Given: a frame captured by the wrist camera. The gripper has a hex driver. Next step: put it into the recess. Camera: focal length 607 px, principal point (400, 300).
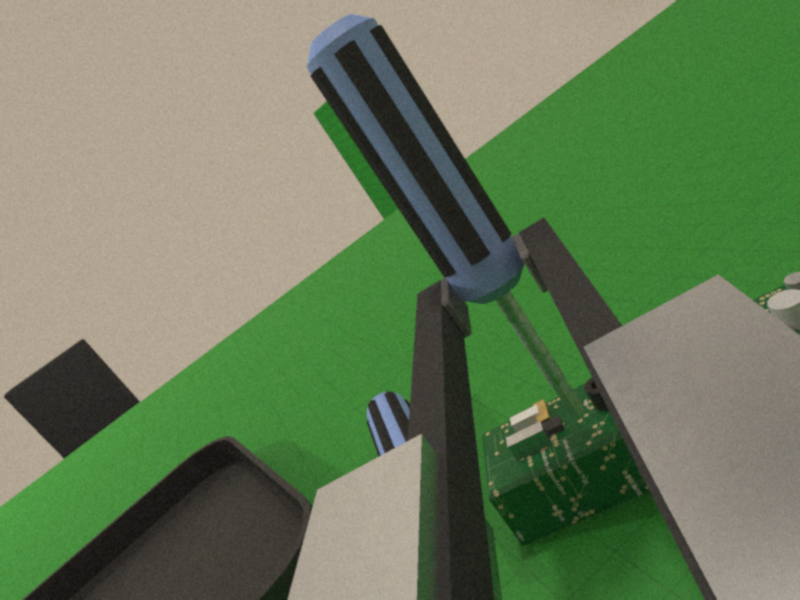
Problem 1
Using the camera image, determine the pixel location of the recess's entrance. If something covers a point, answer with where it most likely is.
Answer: (598, 382)
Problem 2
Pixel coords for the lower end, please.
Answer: (579, 414)
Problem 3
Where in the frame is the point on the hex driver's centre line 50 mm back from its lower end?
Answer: (466, 238)
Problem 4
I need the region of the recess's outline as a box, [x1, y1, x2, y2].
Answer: [590, 377, 607, 388]
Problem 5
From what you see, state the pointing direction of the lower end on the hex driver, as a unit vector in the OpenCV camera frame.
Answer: [0.56, 0.80, 0.22]
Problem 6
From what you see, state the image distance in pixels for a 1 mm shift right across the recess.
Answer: 4.2
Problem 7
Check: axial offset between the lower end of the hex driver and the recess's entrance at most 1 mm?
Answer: Yes
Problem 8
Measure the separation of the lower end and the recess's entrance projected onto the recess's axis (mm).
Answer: 0 mm
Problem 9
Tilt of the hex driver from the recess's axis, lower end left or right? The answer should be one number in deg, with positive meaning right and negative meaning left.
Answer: 1
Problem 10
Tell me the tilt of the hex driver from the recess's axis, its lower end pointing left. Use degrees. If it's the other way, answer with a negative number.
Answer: -1
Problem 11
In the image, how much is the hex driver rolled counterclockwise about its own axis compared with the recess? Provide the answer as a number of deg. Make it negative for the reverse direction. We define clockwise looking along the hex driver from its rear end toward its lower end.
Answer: 1
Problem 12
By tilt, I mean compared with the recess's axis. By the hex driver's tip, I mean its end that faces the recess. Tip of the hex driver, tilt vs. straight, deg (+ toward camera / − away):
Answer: 4°
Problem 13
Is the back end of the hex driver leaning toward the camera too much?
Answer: No
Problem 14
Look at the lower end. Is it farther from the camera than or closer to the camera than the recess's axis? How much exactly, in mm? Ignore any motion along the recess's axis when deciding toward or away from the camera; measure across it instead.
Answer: Closer, 8 mm
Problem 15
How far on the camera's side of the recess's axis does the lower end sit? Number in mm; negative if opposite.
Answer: 8
